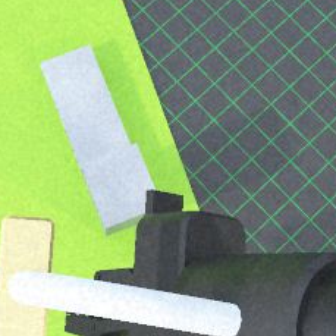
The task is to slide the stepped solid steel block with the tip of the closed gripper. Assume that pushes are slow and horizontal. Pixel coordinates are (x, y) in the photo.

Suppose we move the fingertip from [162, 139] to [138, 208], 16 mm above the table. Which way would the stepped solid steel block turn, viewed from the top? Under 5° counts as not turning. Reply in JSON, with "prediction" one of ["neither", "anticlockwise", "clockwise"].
{"prediction": "clockwise"}
